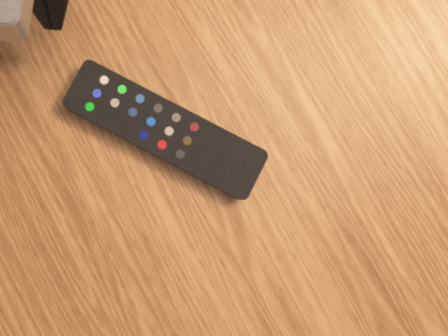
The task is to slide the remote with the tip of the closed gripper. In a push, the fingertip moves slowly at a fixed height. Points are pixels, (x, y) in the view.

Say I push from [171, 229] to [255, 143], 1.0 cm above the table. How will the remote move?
It slides, and turns counterclockwise by about 30° (seen from above).
